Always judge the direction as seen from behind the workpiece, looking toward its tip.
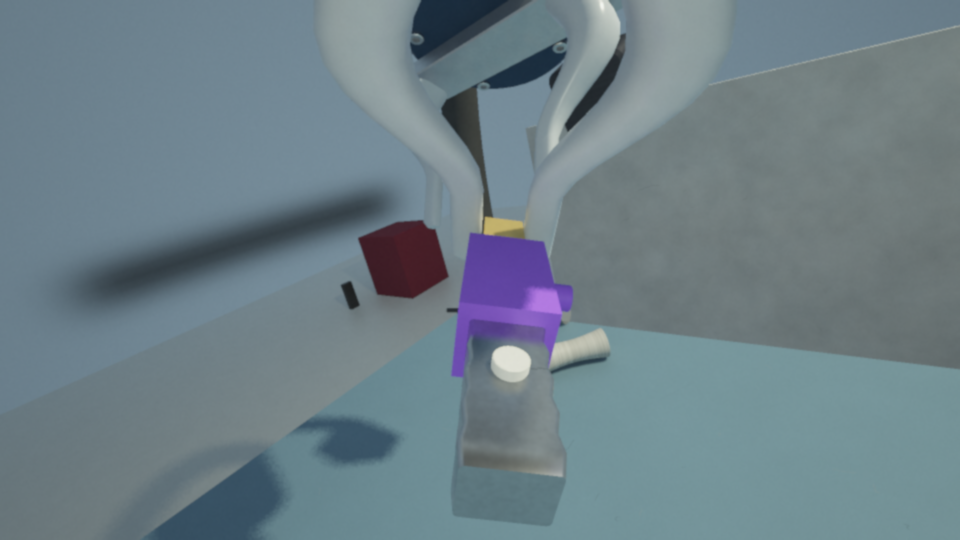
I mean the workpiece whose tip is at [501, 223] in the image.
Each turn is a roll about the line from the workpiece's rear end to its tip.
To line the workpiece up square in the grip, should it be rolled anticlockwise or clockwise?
anticlockwise
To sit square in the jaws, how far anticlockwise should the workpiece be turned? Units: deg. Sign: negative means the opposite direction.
5
